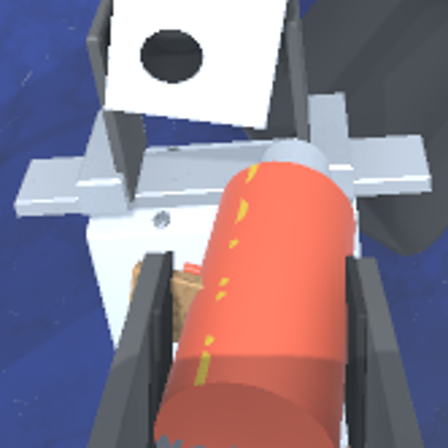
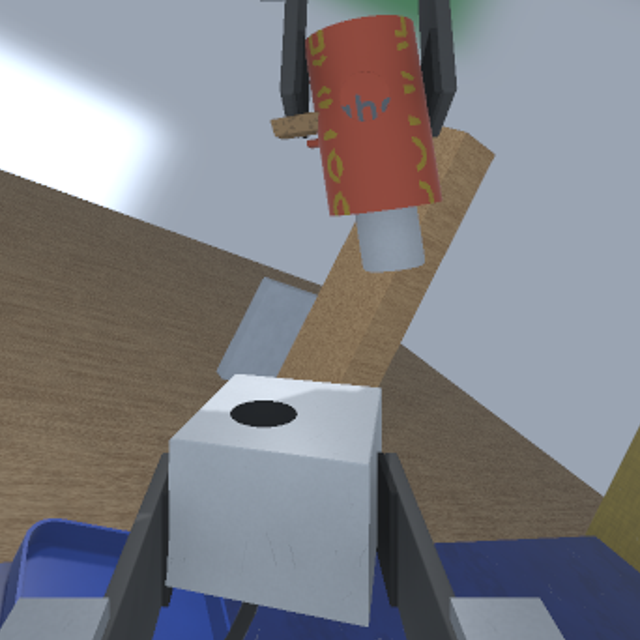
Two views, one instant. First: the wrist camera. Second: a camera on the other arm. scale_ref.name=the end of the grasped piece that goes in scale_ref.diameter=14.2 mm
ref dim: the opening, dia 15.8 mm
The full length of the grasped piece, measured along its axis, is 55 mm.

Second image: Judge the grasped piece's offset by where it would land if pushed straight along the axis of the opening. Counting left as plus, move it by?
30 mm

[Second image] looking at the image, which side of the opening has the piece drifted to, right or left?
right

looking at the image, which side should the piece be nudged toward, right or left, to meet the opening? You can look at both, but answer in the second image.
left

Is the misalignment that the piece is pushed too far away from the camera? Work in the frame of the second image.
No

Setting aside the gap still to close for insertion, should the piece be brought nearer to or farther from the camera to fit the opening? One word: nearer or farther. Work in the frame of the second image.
farther

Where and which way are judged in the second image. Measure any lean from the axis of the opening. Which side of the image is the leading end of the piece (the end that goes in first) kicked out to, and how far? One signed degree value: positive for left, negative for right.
-9°

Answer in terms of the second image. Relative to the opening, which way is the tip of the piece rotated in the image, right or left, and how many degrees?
Right, 9 degrees
